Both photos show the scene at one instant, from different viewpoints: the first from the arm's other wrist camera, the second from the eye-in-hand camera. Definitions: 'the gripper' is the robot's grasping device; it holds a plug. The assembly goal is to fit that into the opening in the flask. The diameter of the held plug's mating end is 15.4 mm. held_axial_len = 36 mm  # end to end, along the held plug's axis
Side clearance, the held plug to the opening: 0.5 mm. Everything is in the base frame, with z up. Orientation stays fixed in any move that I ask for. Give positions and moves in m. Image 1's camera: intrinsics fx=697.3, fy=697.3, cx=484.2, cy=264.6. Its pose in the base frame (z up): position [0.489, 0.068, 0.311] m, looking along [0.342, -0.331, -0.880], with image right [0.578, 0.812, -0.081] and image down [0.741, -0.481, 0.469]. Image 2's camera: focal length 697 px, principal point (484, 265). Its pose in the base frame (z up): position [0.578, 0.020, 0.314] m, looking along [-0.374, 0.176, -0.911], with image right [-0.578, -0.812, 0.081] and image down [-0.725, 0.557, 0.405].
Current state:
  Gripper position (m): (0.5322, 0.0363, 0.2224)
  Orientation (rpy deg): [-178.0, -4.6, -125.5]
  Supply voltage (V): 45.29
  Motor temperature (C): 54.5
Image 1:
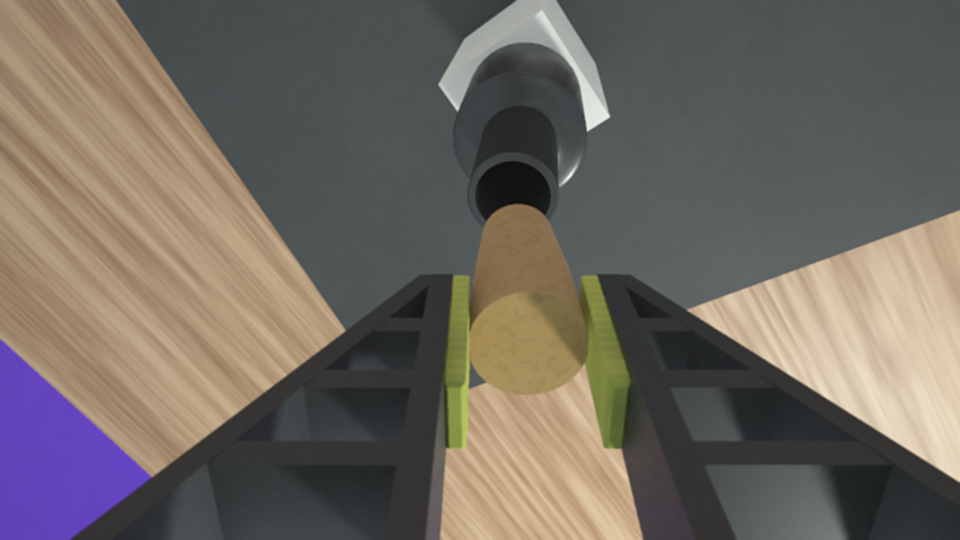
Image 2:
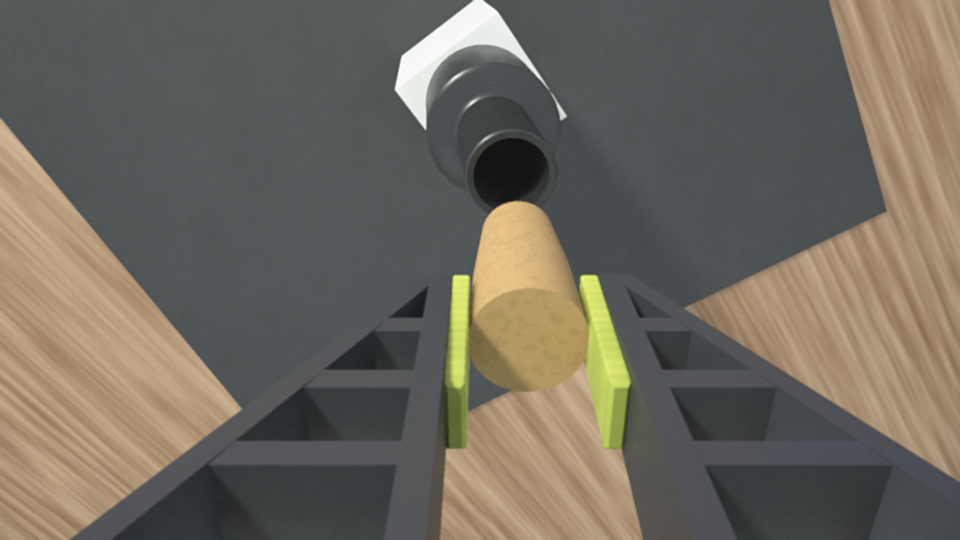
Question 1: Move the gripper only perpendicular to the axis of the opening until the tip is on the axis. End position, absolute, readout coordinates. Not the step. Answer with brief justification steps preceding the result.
Now at (0.5322, 0.0363, 0.2224)
Move by (0.0014, -0.0034, 0.0000)
x: 0.5322 + 0.0014 = 0.5336
y: 0.0363 - 0.0034 = 0.0329
z: 0.2224 + 0.0000 = 0.2224
Answer: (0.5336, 0.0329, 0.2224)
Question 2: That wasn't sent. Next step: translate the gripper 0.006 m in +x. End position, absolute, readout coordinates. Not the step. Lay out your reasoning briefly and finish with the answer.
Now at (0.5322, 0.0363, 0.2224)
Move by (0.0060, 0.0000, 0.0000)
x: 0.5322 + 0.0060 = 0.5382
y: 0.0363 + 0.0000 = 0.0363
z: 0.2224 + 0.0000 = 0.2224
Answer: (0.5382, 0.0363, 0.2224)
